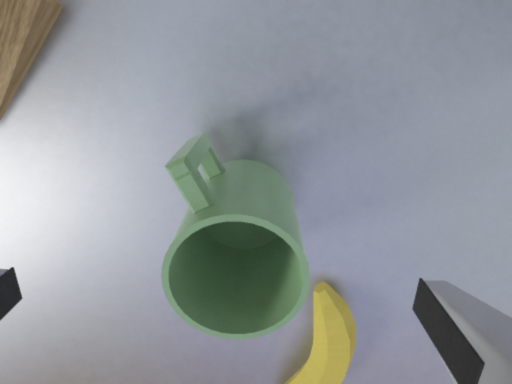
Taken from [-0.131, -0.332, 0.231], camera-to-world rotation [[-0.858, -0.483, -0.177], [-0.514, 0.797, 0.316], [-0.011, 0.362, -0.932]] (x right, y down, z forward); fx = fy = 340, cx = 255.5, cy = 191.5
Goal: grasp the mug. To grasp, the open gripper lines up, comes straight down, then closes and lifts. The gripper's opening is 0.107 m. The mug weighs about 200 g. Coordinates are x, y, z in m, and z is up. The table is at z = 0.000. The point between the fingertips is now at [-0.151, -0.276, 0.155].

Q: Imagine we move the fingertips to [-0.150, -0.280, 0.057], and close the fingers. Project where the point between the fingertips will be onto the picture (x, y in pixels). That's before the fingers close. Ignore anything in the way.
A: [241, 167]

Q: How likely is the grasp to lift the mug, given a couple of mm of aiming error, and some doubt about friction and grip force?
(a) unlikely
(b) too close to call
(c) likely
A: c

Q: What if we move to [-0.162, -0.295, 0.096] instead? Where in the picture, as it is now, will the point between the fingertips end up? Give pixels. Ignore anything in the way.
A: [277, 180]

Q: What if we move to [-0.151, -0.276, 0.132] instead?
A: [225, 245]

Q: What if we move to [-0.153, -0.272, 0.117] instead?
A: [228, 237]

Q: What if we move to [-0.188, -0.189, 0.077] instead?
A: [217, 338]

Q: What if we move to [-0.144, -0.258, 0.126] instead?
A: [184, 266]

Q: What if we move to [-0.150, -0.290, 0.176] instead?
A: [230, 306]
